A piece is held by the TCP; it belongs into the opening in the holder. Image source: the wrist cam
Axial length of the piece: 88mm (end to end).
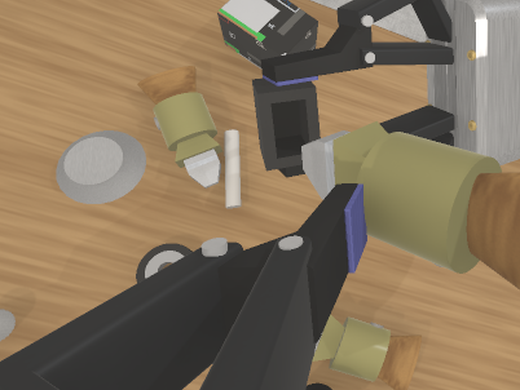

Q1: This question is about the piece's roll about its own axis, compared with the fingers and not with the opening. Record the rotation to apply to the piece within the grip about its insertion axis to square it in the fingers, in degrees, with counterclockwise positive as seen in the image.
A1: +5°
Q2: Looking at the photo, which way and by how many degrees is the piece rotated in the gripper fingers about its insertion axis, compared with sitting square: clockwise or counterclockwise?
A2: clockwise, 5°
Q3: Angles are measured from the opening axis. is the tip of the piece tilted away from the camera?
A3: no
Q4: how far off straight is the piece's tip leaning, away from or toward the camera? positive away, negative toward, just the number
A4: -14°
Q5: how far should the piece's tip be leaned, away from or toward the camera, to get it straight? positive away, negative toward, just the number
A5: +14°
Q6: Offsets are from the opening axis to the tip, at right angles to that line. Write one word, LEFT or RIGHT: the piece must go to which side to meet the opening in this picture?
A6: LEFT
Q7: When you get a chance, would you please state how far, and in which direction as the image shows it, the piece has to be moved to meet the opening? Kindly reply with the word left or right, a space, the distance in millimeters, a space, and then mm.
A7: left 0.8 mm
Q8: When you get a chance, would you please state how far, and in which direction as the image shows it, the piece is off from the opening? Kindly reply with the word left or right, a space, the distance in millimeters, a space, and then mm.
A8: right 0.8 mm
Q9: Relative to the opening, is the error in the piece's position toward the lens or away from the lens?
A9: Away from the lens
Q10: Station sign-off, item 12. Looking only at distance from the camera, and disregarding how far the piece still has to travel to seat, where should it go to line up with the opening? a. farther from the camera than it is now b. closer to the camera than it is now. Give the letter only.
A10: b
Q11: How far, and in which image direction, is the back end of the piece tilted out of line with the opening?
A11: 29° to the right
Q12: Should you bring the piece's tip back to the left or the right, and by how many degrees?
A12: The right, 29°
